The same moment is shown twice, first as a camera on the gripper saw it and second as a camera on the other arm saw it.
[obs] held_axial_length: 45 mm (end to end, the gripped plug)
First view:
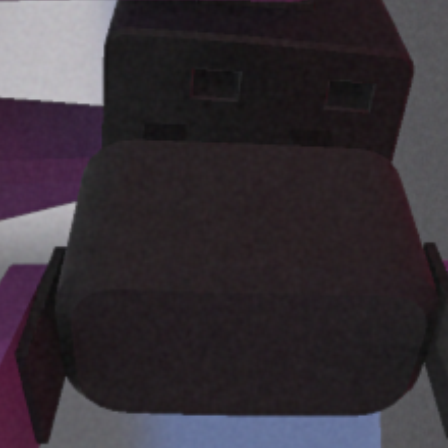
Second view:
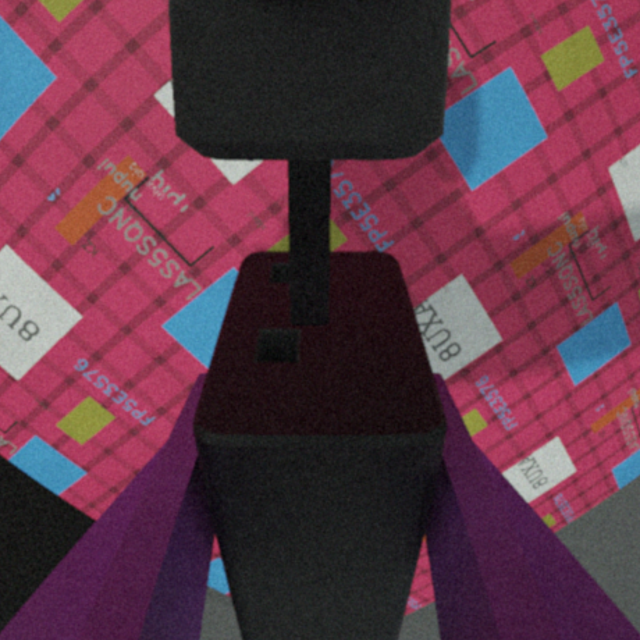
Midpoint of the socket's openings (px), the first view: [283, 90]
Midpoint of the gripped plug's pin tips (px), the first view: [237, 136]
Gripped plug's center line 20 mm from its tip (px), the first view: [241, 216]
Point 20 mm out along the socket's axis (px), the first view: [294, 158]
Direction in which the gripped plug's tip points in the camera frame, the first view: [-0.05, -0.61, 0.79]
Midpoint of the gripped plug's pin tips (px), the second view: [307, 270]
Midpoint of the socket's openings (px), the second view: [283, 304]
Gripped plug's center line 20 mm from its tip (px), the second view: [307, 113]
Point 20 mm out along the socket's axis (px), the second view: [278, 172]
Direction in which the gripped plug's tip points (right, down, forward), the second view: [-0.01, 0.85, 0.53]
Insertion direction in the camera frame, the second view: [0.00, 0.85, 0.53]
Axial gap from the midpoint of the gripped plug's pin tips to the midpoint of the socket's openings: 9 mm
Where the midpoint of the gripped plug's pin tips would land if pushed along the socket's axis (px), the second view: [308, 329]
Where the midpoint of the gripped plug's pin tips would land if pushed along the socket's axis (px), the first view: [236, 107]
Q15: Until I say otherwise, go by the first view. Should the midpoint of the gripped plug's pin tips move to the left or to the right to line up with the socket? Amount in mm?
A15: 8 mm right
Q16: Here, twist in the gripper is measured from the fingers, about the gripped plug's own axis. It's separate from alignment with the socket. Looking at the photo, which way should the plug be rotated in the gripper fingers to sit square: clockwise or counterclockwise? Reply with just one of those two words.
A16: counterclockwise
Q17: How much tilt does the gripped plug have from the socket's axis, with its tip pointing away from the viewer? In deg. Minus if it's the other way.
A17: 0
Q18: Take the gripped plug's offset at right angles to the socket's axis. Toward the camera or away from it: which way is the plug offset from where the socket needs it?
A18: Away
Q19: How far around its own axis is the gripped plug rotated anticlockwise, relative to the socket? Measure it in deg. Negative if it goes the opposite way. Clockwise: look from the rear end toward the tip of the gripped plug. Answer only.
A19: 2
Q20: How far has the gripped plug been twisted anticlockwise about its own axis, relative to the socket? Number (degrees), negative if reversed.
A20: 2
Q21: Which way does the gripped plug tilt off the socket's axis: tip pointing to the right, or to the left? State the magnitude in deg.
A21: 0 deg
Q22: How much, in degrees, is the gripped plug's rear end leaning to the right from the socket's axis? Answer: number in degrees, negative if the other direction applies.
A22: 0
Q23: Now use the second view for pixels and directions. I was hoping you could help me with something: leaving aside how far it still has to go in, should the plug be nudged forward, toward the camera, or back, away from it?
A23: back
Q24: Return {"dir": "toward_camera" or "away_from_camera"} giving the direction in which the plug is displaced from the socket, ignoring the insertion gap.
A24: {"dir": "toward_camera"}
